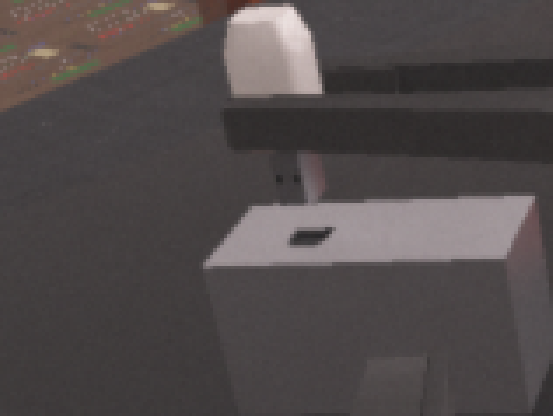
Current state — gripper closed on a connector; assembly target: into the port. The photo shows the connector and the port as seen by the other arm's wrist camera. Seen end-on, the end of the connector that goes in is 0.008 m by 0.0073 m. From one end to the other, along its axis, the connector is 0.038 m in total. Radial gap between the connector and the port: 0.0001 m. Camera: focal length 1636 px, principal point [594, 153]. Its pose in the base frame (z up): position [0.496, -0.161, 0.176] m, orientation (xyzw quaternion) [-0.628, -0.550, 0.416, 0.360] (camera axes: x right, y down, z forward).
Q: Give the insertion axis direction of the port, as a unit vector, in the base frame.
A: [0.00, 0.00, -1.00]
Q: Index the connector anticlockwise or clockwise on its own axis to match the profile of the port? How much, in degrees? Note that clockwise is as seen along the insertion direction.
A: Unclear from this view: probably between 20° clockwise and 19° anticlockwise. I'd look again from closer, or from another side.
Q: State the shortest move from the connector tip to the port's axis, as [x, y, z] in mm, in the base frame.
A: [0.0, 0.0, 0.0]
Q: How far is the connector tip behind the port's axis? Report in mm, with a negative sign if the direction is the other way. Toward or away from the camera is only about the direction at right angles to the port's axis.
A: 0.0
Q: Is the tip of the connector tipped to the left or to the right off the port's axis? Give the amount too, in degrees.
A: 0°
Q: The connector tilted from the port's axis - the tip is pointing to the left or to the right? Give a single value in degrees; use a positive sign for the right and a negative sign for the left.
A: 0
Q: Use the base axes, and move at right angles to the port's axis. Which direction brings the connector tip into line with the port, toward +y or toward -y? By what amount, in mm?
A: 0.0 mm
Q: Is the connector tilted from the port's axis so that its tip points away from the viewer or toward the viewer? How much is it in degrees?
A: 0°
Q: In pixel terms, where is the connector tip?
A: [301, 197]
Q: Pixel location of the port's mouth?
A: [309, 237]
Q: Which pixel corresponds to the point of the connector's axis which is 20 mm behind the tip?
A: [280, 102]
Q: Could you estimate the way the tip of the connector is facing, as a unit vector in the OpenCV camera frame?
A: [0.13, 0.91, 0.39]
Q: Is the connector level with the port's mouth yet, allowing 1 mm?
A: No
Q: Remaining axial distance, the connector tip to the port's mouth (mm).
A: 8.5 mm
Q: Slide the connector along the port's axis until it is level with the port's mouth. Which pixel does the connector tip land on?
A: [309, 237]
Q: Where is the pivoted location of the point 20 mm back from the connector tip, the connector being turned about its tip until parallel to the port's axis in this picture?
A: [280, 102]
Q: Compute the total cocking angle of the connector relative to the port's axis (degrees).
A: 0
